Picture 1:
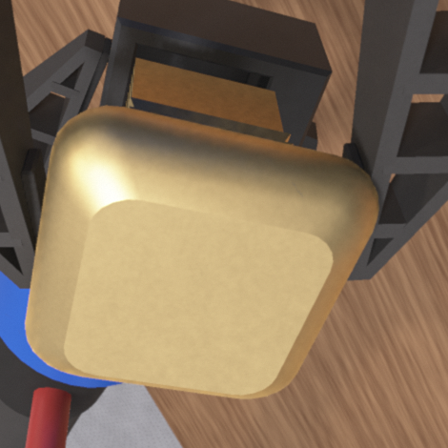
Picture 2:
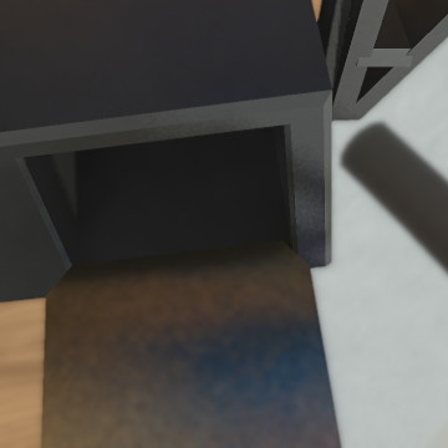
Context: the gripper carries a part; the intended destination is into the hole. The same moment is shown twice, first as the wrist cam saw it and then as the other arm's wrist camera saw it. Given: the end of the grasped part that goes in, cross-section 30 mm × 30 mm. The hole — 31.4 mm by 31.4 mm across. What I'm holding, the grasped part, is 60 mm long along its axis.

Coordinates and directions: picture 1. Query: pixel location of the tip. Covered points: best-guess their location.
x=189, y=123
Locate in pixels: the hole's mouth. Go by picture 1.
x=188, y=121
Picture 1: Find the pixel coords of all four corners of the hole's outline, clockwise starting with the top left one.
x=138, y=46, x=270, y=78, x=232, y=185, x=113, y=160
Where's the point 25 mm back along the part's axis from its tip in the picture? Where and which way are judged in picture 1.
x=190, y=187
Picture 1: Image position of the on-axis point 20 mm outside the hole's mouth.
x=189, y=167
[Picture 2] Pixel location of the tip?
x=189, y=299
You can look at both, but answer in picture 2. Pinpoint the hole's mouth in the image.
x=169, y=213
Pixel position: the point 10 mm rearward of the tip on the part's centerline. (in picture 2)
x=194, y=375
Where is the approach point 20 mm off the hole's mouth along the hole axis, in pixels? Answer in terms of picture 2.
x=179, y=361
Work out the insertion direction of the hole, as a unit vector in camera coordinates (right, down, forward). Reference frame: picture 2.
[-0.04, -0.76, 0.65]
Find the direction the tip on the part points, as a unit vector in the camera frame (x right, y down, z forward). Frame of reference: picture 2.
[-0.04, -0.77, 0.64]
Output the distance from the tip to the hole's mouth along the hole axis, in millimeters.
9.9
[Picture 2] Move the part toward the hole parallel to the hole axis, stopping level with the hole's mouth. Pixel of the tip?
x=183, y=231
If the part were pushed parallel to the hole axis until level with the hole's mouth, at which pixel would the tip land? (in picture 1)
x=188, y=102
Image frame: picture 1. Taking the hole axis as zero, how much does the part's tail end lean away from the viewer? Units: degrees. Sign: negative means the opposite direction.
0
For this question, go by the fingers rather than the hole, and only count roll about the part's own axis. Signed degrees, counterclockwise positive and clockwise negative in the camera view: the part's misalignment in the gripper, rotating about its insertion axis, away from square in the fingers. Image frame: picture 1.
-16°
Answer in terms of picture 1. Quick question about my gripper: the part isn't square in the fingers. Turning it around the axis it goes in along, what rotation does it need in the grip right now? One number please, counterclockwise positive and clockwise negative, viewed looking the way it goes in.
16°
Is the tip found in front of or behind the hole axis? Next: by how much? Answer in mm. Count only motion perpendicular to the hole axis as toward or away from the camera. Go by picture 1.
5.1 mm in front
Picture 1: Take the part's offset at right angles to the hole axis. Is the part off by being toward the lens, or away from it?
Toward the lens, 5.1 mm.
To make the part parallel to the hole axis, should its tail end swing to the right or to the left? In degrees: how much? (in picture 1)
0°
